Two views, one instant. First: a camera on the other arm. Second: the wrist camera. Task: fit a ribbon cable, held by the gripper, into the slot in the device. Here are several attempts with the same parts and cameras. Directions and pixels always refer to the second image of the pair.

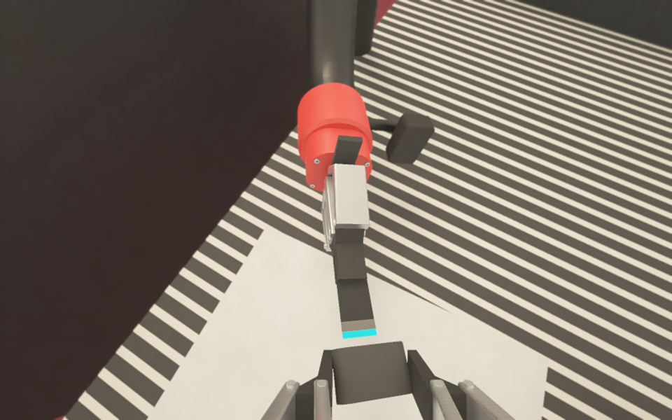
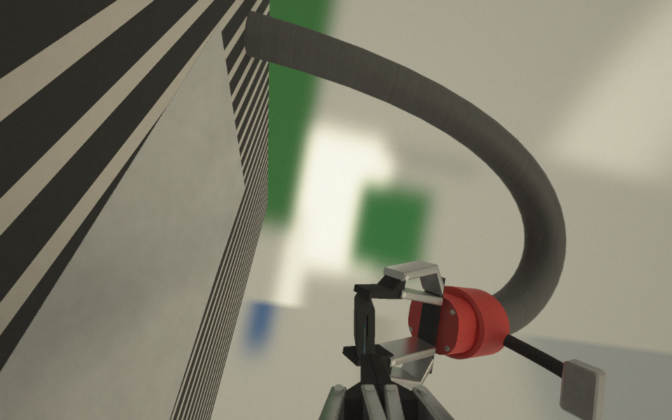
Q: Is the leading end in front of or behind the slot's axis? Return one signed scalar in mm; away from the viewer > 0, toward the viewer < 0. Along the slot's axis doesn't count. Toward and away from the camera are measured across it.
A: 4

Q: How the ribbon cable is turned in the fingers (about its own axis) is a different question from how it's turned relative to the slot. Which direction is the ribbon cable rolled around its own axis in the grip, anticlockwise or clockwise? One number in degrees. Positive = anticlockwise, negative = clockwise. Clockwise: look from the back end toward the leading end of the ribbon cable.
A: 0.0
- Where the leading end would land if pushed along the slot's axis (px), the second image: [363, 336]

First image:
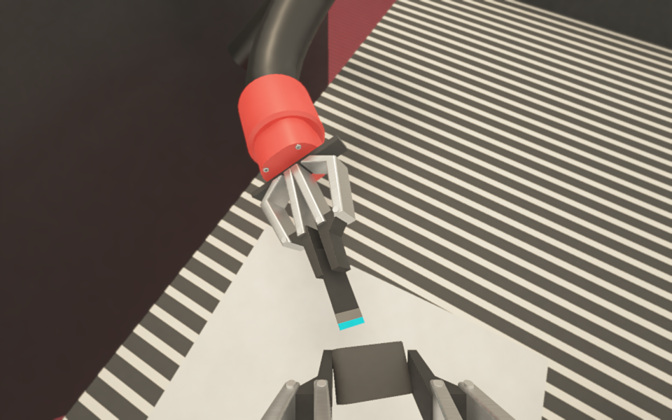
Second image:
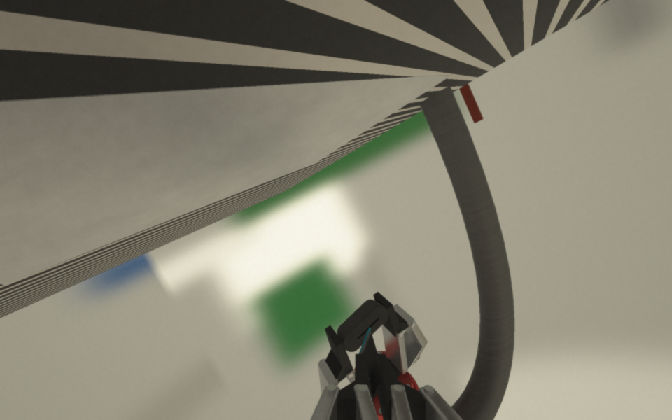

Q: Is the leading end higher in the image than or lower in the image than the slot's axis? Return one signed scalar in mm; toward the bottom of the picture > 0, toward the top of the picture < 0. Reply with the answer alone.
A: 6

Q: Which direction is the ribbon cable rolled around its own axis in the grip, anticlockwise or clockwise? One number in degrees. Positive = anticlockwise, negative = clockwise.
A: -22.1
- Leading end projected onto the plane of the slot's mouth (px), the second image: [360, 336]

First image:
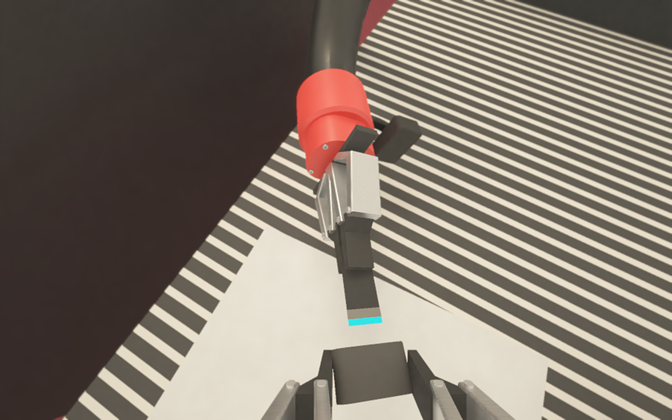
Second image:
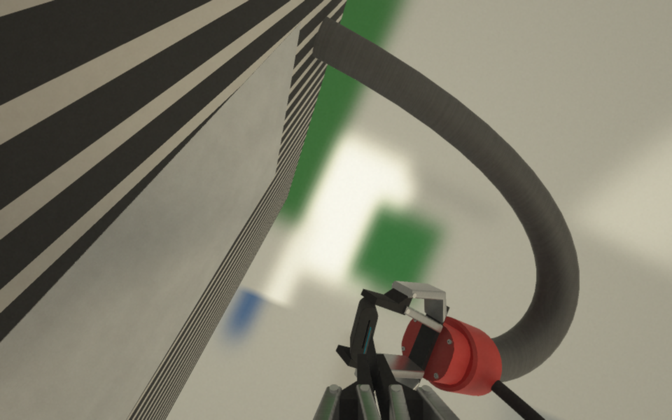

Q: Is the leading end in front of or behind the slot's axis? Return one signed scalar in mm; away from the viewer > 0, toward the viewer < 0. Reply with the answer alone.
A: 0

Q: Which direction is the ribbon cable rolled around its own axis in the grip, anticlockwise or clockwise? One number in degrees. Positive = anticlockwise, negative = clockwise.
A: -14.3
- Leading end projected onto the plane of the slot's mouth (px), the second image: [365, 334]
